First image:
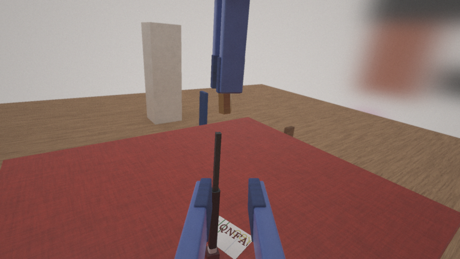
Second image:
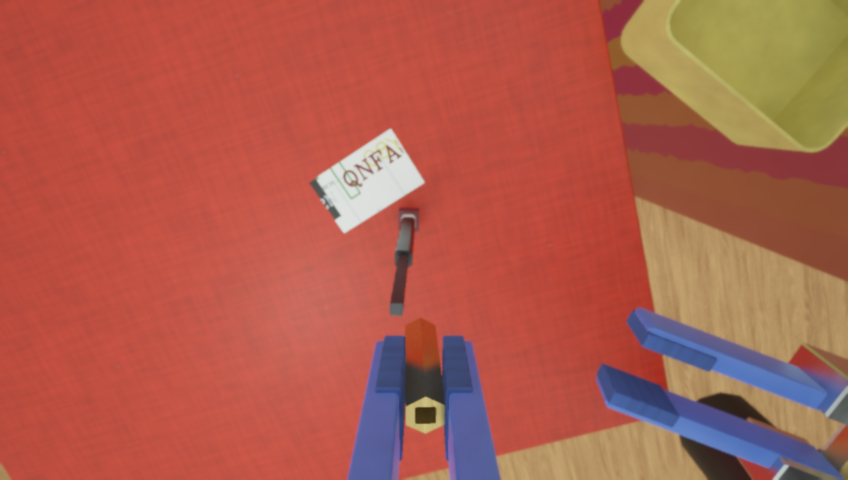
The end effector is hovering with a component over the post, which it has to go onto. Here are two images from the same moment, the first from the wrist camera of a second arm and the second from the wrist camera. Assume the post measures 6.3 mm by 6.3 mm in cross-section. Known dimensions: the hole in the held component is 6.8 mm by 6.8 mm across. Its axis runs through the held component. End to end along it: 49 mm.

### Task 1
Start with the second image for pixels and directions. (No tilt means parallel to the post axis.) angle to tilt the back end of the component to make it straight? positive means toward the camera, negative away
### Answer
+5°

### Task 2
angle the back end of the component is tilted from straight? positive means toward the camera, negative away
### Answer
-5°

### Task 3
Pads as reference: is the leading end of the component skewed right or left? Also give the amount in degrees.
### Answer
2° left

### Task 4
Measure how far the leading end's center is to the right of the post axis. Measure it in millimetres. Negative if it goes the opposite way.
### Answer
11

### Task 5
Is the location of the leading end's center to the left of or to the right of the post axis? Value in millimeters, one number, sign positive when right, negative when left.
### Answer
11

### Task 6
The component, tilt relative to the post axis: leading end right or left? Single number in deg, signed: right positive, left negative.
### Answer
-3

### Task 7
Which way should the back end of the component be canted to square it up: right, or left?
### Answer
It should be canted left.

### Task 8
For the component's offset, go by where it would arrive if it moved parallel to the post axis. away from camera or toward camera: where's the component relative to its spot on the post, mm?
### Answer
toward camera, 4 mm
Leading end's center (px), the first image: (225, 112)
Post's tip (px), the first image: (218, 132)
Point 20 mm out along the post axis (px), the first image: (219, 116)
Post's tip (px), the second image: (396, 309)
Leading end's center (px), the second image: (420, 332)
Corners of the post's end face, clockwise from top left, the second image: (389, 303), (403, 303), (402, 315), (389, 315)
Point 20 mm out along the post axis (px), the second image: (393, 328)
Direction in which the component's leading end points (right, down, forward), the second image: [-0.04, -0.35, 0.93]
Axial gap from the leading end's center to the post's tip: 29 mm
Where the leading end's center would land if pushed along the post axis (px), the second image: (420, 304)
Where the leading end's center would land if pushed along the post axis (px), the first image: (223, 136)
